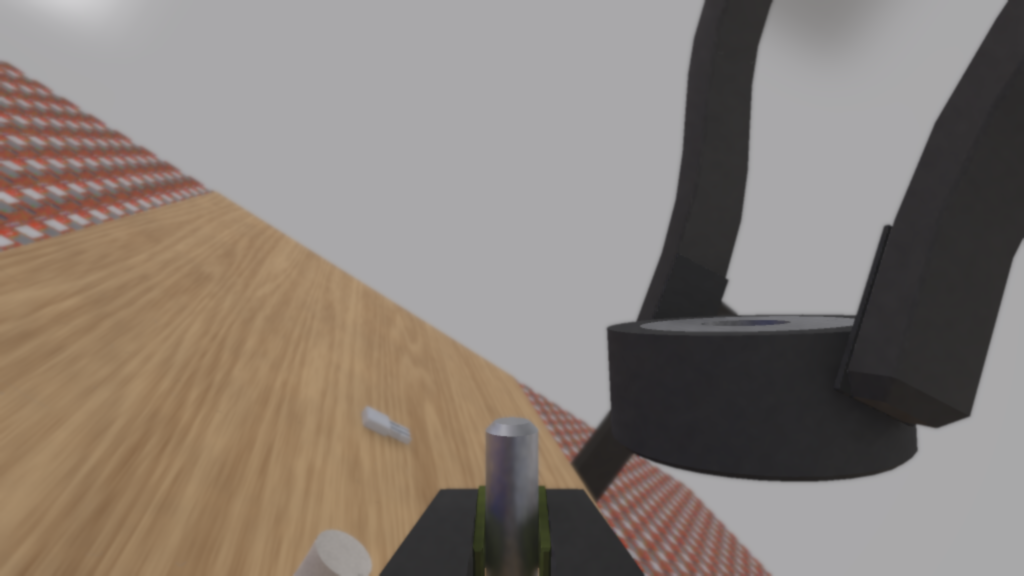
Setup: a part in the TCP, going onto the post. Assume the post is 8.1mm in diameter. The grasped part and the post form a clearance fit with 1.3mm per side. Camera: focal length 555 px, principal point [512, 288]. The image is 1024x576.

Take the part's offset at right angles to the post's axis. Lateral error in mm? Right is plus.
33 mm
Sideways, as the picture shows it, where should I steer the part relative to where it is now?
Further left
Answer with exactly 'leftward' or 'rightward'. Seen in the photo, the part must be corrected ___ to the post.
leftward
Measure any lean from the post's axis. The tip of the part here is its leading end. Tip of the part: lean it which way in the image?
Left
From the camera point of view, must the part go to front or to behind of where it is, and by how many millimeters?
To behind, 8 mm
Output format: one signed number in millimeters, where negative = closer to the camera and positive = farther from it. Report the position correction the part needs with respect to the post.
8
